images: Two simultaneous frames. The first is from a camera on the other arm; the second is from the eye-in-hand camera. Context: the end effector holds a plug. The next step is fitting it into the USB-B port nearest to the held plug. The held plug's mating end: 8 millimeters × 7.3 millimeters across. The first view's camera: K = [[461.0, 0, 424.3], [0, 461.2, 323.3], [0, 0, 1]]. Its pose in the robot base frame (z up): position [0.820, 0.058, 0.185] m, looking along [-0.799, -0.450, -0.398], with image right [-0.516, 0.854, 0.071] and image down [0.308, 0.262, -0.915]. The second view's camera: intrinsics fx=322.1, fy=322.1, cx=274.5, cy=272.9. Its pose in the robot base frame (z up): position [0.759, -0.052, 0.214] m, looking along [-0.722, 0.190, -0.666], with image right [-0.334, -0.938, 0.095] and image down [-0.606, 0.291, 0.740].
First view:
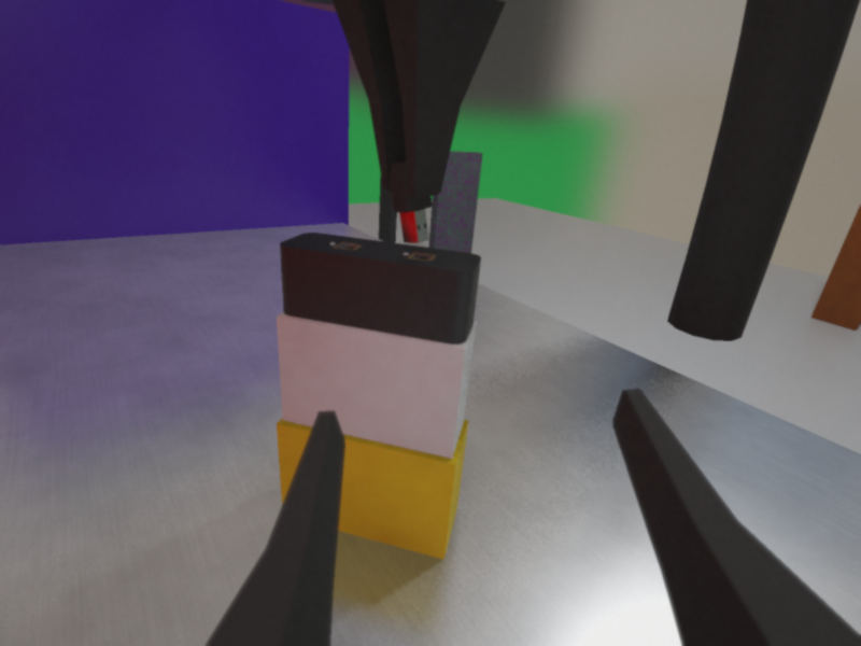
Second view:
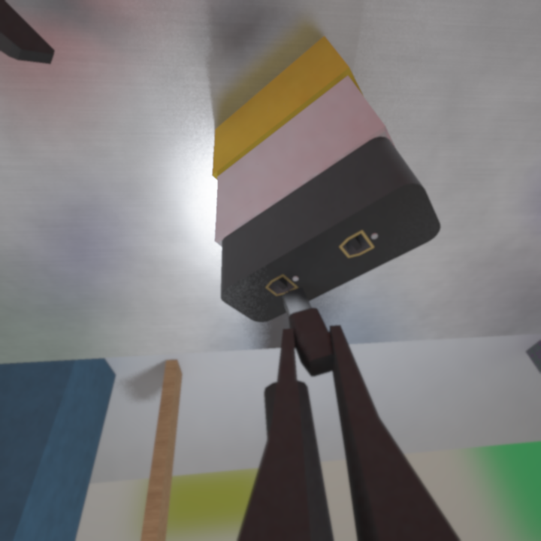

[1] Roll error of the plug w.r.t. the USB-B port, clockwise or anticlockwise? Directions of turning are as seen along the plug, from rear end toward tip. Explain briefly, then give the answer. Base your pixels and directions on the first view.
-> Across its tip, its midline runs from [409, 243] to [424, 238]
Matched to the USB-B port, that would run from [414, 243] to [420, 238]
So it's rolled about 32° clockwise
So: clockwise
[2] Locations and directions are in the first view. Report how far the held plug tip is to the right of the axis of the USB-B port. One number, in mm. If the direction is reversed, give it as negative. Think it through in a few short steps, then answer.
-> Tip at [417, 241], USB-B port at [422, 256]
Gap along the axis ≈ 5.2 mm
Pushed straight in, it lands at [416, 254]
Its miss has a component of 6.0 px to the left
Scale that way ≈ 2.56 px/mm
Offset = 6.0 / 2.56 = 2.3 mm
So: -2.3
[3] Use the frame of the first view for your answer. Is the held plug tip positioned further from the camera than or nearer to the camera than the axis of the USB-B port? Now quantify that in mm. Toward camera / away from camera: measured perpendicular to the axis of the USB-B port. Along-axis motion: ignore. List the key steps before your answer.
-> The first view: tip at [417, 241], USB-B port at [422, 256]
The second view: tip at [292, 296], USB-B port at [280, 286]
Let g be the gap along the axis, d the offset away from the first view's camera, and s the offset to the right in the first view
s ≈ -2.3 mm
In the first view it looks 5.8 mm out along the axis: 0.96 g + 0.26 d = 5.8
In the second view it looks 3.8 mm across the axis (right is positive): 0.7 d - 0.71 s = 3.8
Solving: g = 5.2 mm, d = 3.1 mm
So: 3.1 mm further
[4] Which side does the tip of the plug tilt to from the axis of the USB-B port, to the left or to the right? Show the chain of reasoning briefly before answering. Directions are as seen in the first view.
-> Tip at [417, 241]
10 mm back along its center line: [414, 215]
If it were straight, that would be at [419, 215]
The difference has a component of 5.1 px to the left
At about 2.63 px/mm, that's 5.1 / 2.63 = 1.9 mm
Its rear end leans asin(1.9 / 10) = 11° that way, so its tip points to the right
So: right
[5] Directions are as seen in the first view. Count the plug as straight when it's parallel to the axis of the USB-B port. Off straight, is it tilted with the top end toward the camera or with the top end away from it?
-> Top away
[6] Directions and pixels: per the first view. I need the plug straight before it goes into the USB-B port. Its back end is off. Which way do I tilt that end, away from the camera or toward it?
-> Toward the camera.
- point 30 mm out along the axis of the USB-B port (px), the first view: [428, 175]
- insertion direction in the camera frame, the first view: [-0.07, 0.91, 0.40]
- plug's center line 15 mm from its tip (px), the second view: [306, 328]
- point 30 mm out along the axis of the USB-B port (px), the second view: [291, 361]
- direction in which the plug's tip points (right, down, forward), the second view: [-0.25, -0.63, 0.73]
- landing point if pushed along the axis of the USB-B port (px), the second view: [291, 285]
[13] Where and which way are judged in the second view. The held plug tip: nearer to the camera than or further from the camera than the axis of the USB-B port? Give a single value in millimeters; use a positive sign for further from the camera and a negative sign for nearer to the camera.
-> +0.6
